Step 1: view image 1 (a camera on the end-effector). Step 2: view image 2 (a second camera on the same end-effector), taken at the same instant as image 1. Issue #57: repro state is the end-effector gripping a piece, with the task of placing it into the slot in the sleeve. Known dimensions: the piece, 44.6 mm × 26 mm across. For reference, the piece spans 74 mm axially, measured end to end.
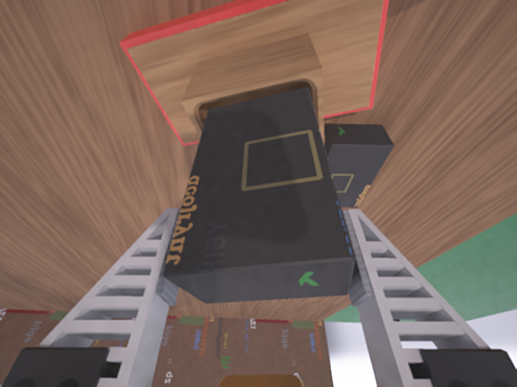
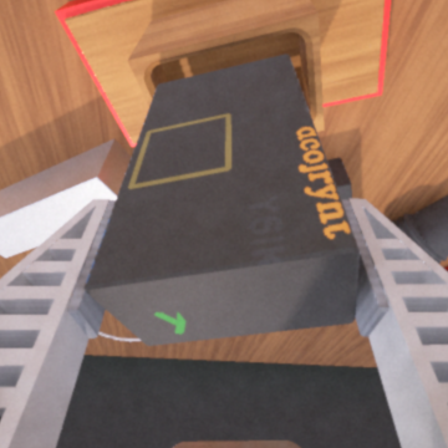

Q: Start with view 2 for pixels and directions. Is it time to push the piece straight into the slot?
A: Yes. It's lined up and straight, so guide it straight in.
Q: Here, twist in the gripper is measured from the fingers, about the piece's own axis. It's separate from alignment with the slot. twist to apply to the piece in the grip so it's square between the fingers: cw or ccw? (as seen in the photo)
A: cw
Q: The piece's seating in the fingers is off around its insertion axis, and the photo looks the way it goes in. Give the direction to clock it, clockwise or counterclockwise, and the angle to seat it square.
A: clockwise, 14°
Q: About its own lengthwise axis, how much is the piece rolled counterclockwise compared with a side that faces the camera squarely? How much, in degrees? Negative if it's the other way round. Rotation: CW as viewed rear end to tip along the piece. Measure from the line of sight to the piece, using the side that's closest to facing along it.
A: +14
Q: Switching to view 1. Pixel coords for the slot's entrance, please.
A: (259, 127)
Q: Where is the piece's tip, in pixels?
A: (262, 124)
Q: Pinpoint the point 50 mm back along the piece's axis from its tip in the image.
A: (262, 211)
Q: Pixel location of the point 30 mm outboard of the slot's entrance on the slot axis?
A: (258, 172)
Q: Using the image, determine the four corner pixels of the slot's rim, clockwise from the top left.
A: (193, 107), (312, 80), (316, 144), (220, 161)
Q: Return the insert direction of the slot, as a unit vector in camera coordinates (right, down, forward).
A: [0.00, -0.77, 0.64]
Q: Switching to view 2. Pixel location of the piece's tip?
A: (230, 104)
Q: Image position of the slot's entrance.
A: (234, 98)
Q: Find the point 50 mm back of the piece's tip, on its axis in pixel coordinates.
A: (230, 210)
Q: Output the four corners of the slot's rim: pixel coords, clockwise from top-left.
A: (144, 69), (305, 30), (312, 123), (180, 150)
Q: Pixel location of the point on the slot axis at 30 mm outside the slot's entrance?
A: (235, 151)
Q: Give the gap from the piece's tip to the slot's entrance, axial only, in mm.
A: 0 mm
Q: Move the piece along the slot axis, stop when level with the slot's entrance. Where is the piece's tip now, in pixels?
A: (230, 104)
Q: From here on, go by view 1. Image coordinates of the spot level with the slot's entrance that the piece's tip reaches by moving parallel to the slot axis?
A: (262, 123)
